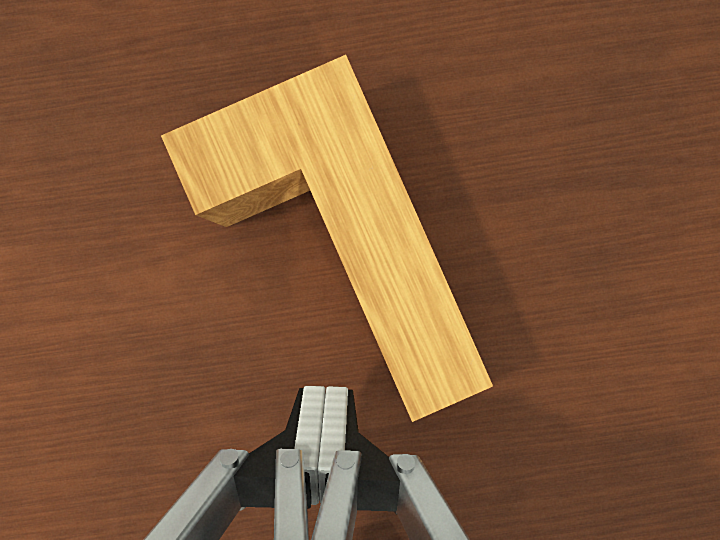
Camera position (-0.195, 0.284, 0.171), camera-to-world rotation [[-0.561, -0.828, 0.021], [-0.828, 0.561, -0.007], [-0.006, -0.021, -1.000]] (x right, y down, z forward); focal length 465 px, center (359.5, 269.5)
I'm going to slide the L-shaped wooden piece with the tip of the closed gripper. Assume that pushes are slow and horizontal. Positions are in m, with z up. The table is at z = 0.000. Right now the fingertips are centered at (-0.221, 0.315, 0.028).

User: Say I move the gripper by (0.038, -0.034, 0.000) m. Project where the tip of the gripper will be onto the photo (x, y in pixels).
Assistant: (350, 239)

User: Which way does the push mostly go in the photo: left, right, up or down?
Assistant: up

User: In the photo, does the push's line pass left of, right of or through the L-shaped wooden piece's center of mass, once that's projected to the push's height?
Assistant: Right of it

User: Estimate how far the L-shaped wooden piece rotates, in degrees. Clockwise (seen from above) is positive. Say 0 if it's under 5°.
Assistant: -16

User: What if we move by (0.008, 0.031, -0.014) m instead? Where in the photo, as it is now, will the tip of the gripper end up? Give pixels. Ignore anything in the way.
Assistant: (239, 425)
